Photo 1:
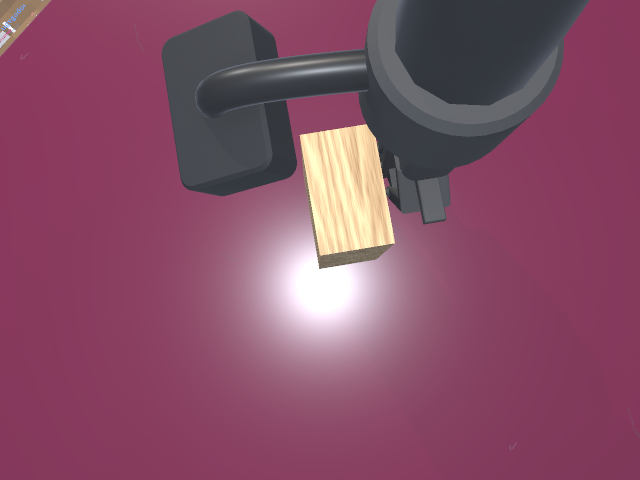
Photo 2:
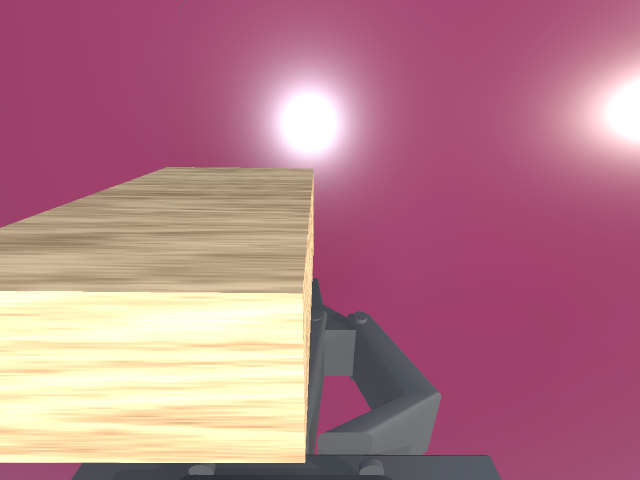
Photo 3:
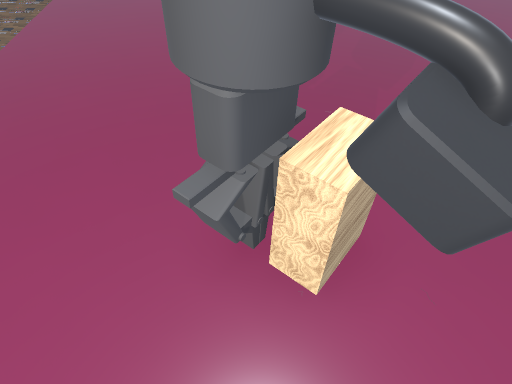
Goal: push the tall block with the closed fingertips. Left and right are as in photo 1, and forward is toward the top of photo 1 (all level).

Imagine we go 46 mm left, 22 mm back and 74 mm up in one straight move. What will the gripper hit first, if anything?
The tall block
